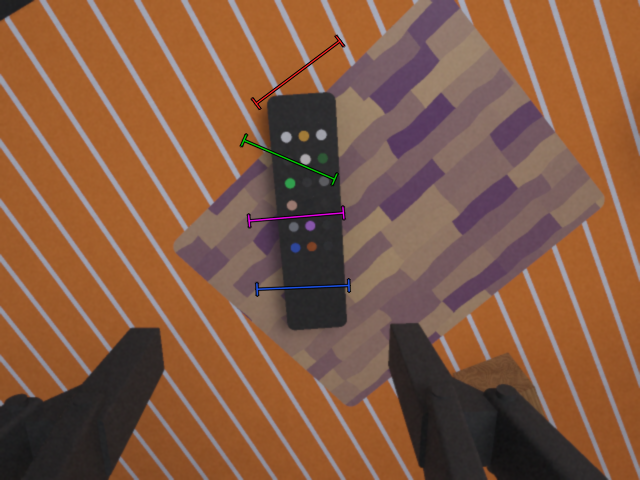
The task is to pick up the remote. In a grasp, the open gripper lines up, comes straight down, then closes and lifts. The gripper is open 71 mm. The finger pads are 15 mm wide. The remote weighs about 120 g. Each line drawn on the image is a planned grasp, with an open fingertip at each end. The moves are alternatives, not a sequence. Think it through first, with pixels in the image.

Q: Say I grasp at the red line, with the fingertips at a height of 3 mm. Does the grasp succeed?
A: Open fingertips: [256, 103] and [339, 41]
Way in: clear.
The fingers overlap it by 15 mm from their tips.
They only catch its edge, so the first finger pushes it aside.
Answer: No.

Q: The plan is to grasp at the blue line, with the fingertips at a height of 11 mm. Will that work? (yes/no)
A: Open fingertips: [257, 289] and [348, 285]
Way in: clear.
The fingers overlap it by 8 mm from their tips.
Width at the pads: 46 mm
Once gripped, the pads press on it head-on.
Weight: about 120 g
Center of mass: [309, 217], 55 mm horizontally from the middle of where it's gripped
The pads can hold that.
Answer: yes

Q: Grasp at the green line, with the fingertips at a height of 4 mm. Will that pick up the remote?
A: Open fingertips: [243, 140] and [334, 179]
Way in: a finger hits the remote at [332, 193].
Answer: No
